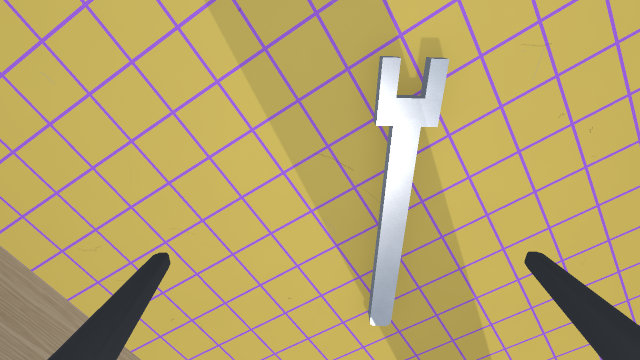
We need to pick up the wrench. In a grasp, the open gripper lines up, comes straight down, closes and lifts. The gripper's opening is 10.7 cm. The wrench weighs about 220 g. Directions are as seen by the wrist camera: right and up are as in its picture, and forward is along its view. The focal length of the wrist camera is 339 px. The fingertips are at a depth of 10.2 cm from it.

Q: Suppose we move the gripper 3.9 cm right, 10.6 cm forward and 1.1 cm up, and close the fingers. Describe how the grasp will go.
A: It's held firmly, and lifts cleanly.

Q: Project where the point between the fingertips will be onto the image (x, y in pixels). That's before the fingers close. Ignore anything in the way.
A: (397, 200)

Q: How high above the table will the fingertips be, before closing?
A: 0.3 cm

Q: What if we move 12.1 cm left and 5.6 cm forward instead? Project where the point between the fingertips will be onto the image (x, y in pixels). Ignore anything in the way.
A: (79, 230)

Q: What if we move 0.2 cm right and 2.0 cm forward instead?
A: (350, 245)

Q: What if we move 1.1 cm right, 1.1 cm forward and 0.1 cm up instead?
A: (379, 248)

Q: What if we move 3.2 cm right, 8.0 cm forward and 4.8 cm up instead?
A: (396, 133)
